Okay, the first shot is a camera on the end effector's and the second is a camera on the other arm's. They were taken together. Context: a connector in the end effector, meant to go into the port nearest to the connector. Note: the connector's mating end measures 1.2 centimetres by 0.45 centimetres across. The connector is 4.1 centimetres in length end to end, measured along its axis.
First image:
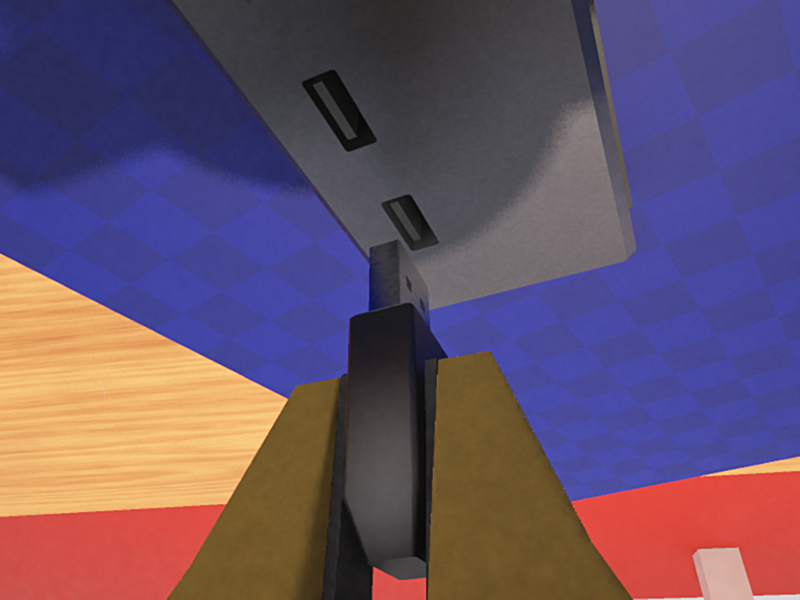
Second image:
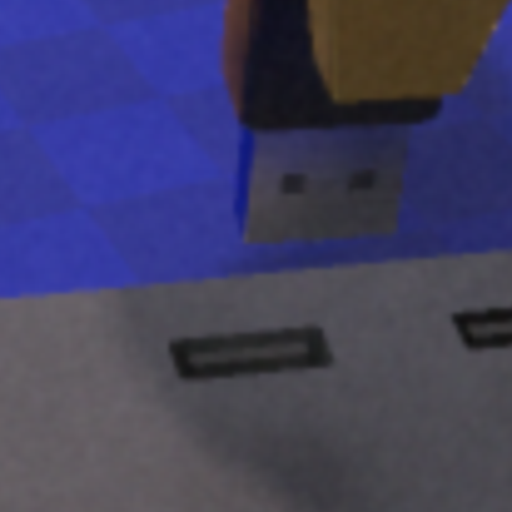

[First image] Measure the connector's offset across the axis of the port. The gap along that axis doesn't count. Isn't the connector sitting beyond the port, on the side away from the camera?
No

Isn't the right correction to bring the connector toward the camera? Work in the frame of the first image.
No

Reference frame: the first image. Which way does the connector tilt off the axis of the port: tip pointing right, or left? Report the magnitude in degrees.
left, 1 degree

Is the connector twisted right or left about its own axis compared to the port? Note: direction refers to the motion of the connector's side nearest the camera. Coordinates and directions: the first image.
right

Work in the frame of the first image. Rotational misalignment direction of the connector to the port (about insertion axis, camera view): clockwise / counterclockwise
clockwise

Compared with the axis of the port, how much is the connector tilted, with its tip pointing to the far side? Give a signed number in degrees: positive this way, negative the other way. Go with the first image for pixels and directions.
+1

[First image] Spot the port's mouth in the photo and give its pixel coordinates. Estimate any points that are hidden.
[411, 224]

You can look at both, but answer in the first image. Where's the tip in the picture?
[400, 267]

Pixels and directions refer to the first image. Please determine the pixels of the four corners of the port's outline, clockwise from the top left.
[379, 203], [410, 193], [440, 243], [411, 251]

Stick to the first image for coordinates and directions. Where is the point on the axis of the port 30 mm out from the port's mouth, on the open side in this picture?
[412, 390]

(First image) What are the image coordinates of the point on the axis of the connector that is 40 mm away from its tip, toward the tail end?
[406, 558]

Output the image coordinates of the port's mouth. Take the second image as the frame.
[251, 353]

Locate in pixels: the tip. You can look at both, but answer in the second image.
[314, 224]

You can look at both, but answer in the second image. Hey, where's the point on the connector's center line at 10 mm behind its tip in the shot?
[326, 118]

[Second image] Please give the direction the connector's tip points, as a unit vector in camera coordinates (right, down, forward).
[-0.08, 0.82, 0.57]

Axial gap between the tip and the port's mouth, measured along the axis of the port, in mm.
12.1 mm

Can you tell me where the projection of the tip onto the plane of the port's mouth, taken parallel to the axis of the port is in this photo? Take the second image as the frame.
[302, 347]

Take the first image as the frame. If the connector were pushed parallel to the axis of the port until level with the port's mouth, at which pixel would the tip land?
[400, 207]

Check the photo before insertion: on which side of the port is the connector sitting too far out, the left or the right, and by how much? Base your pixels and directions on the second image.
The right, 4.0 mm
